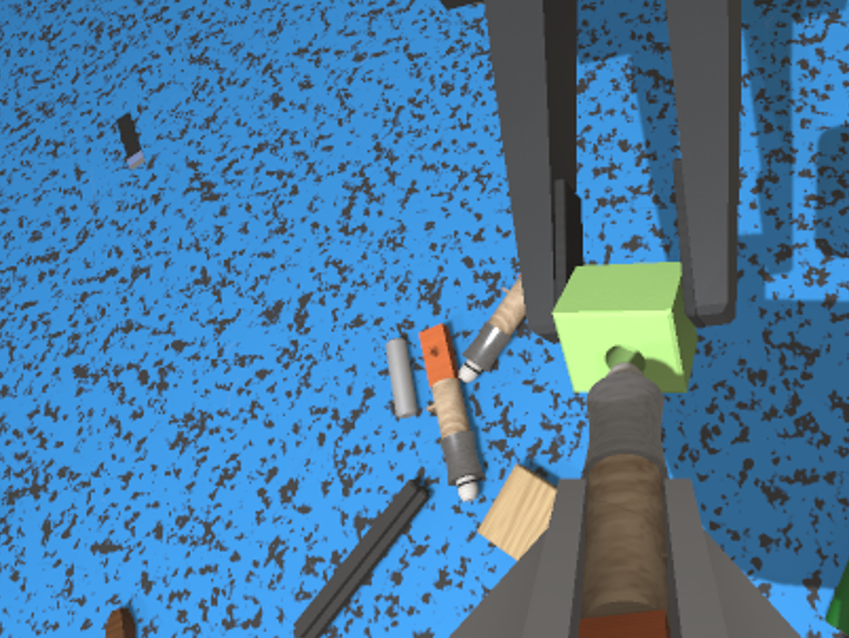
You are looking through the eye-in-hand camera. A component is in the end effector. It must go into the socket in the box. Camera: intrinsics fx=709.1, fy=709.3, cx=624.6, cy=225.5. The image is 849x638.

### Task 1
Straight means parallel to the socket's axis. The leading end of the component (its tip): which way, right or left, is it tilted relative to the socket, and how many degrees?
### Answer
Left, 12.2°

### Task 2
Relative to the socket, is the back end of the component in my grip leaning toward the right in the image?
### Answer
Yes

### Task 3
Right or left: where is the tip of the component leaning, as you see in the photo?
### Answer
left

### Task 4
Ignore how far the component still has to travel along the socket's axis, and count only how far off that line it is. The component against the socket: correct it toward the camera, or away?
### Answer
away

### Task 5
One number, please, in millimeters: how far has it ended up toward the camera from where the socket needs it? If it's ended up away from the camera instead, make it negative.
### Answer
+2.2 mm

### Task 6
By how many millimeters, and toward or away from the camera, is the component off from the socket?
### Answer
2.2 mm toward the camera.
